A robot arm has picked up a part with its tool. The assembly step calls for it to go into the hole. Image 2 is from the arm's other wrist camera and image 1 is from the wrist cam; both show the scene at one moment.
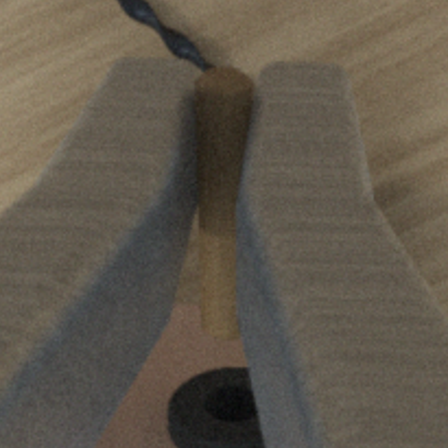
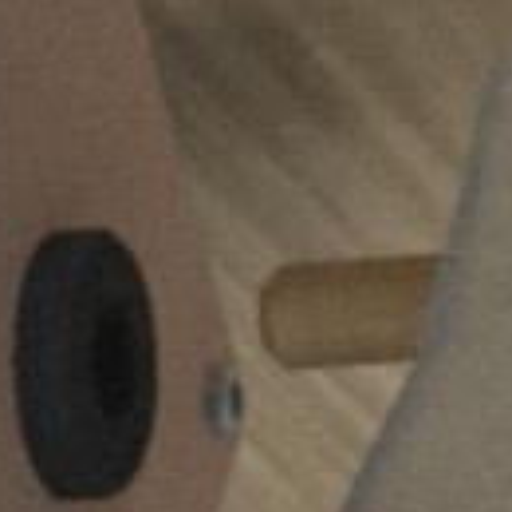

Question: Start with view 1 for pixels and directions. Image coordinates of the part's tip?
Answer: [228, 330]
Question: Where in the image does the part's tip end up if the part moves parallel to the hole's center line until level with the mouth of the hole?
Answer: [228, 392]
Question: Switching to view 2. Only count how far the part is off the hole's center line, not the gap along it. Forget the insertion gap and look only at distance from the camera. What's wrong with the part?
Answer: Too far from the camera.
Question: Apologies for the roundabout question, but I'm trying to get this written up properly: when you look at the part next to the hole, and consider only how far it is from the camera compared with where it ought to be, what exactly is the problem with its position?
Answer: It's too far from the camera
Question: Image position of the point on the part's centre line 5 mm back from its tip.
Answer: [366, 311]
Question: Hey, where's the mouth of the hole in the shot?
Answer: [114, 361]
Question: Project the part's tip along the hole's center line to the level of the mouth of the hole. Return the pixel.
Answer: [121, 328]
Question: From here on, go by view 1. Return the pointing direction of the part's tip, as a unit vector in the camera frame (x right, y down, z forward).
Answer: [-0.02, 0.91, 0.42]
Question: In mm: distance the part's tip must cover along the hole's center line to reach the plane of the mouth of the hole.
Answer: 7.6 mm
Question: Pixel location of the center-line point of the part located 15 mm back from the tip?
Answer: [225, 199]
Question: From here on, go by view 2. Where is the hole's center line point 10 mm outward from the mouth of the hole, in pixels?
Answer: [311, 348]
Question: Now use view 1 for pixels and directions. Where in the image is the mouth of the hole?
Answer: [233, 403]
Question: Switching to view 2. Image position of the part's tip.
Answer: [268, 318]
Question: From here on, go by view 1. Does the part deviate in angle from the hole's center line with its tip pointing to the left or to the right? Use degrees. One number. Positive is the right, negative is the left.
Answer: 0
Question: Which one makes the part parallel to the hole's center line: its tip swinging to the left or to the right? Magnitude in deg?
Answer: 0 degrees
